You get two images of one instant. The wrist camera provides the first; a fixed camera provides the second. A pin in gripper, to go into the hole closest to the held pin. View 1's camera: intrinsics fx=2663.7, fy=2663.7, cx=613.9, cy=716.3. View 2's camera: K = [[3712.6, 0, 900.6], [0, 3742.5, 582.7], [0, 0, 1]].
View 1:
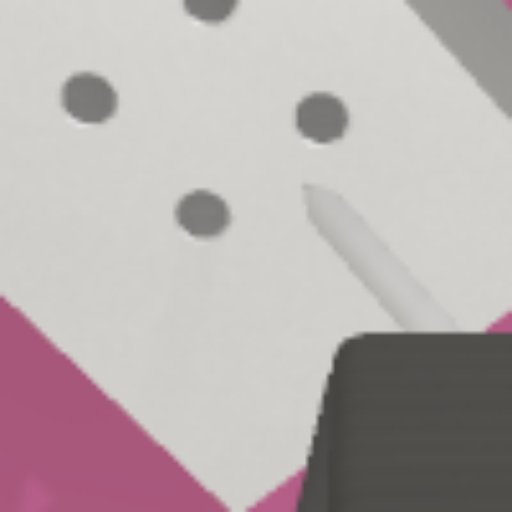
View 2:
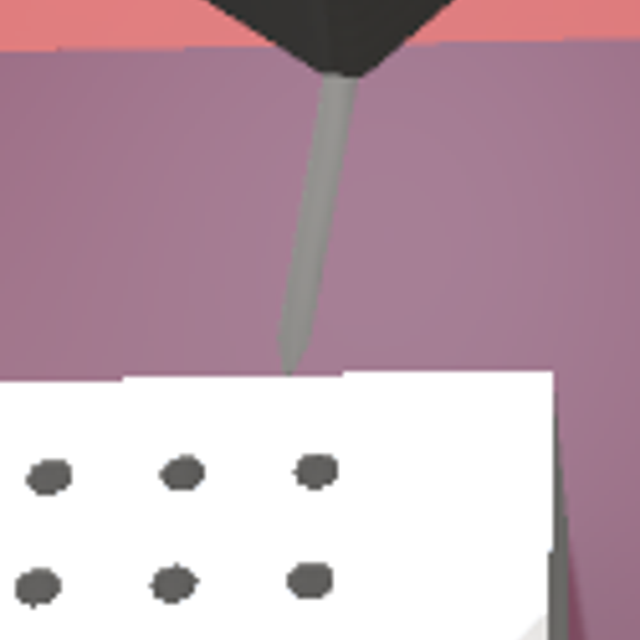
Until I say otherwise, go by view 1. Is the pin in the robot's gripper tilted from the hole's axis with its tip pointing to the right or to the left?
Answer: Left
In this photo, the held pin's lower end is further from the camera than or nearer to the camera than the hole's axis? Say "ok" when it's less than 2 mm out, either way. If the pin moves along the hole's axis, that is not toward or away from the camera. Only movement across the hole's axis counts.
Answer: ok
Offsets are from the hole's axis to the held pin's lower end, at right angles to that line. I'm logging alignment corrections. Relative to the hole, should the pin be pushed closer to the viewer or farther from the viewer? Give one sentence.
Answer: It should be pushed farther from the viewer.
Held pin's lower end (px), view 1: [305, 185]
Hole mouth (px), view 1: [321, 120]
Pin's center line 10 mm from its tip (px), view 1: [368, 257]
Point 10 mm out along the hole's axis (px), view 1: [317, 188]
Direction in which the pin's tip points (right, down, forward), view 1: [-0.43, -0.54, 0.73]
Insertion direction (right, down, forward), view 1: [-0.07, -0.58, 0.81]
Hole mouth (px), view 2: [317, 470]
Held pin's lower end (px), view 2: [286, 378]
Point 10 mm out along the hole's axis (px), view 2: [301, 387]
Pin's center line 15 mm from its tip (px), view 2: [317, 205]
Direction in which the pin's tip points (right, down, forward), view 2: [-0.24, 0.76, 0.60]
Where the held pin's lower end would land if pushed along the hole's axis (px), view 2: [304, 471]
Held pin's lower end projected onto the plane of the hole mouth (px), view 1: [310, 109]
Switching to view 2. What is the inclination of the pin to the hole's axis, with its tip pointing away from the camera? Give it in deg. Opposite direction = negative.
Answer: -14
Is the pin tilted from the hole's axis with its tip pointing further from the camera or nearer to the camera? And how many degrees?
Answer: Nearer, 14 degrees
